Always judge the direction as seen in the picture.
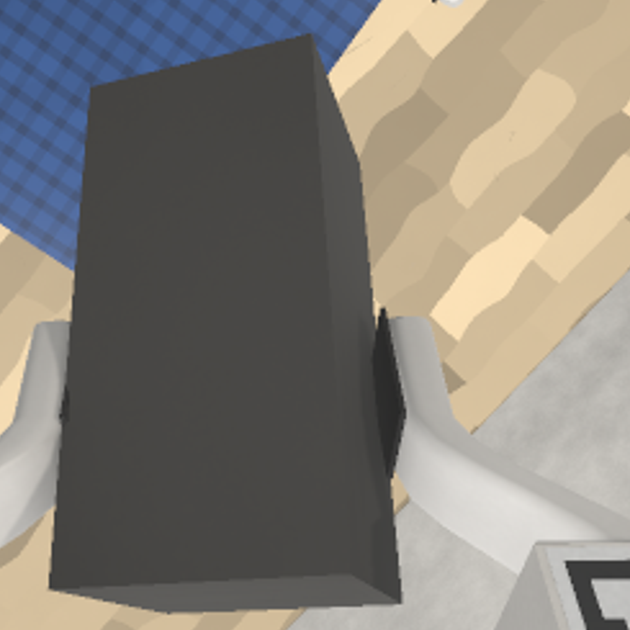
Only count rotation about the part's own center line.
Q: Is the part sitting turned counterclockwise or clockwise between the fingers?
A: counterclockwise
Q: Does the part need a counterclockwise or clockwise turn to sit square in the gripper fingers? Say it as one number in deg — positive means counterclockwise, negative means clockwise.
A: -18.7
